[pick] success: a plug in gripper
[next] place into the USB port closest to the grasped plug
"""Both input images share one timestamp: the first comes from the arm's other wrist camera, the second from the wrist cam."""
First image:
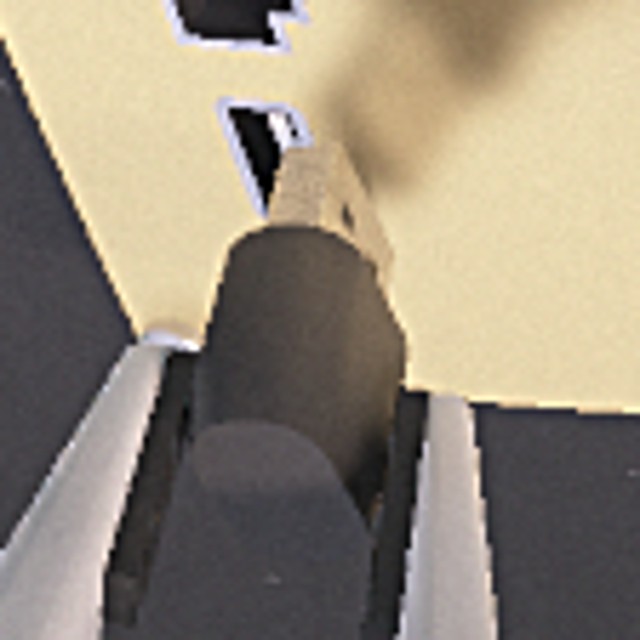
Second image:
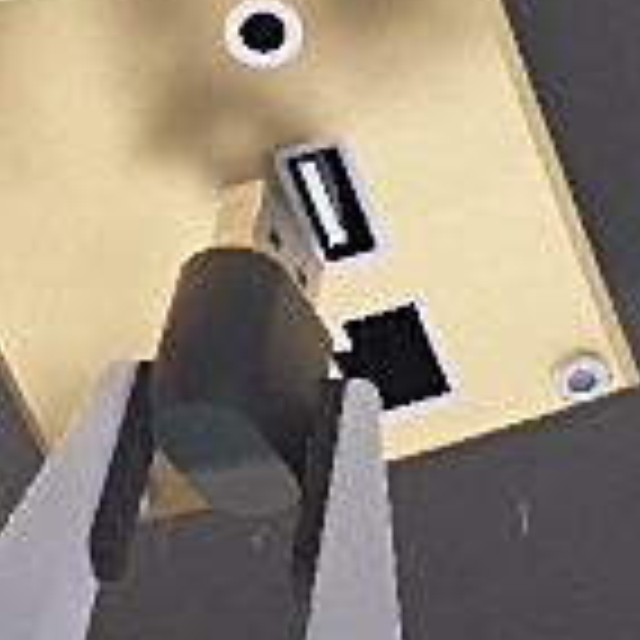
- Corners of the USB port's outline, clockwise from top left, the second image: (284, 159), (336, 144), (379, 248), (327, 263)
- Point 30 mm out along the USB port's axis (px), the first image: (133, 456)
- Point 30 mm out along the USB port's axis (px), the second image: (359, 372)
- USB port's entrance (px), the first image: (278, 165)
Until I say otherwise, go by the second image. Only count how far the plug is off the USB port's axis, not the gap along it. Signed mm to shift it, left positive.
-6 mm
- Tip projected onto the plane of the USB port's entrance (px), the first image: (350, 177)
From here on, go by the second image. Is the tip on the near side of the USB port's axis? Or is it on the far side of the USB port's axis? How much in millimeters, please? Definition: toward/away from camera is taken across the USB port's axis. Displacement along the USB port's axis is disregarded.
Far side, 1 mm
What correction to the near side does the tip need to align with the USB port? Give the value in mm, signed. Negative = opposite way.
1
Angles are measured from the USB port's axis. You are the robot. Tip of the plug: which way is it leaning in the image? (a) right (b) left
a
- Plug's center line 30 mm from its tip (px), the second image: (227, 448)
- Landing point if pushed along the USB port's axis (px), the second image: (273, 215)
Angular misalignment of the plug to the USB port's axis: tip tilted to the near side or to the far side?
Near side
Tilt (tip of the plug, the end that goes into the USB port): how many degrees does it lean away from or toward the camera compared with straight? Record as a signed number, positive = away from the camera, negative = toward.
-9.8°
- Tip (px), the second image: (274, 227)
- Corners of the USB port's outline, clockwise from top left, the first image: (225, 105), (289, 111), (330, 221), (268, 215)
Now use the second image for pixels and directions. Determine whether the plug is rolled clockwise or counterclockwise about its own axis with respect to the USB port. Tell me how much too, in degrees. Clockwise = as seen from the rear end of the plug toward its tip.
Counterclockwise, 8.0°
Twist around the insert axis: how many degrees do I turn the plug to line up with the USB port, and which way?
8.0°, clockwise
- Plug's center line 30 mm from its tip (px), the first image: (281, 478)
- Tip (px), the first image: (339, 201)
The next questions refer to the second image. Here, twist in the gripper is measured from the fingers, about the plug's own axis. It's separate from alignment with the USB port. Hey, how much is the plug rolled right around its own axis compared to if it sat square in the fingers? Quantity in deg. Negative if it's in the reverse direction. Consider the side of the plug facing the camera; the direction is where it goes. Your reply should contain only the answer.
-25.3
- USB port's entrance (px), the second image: (332, 204)
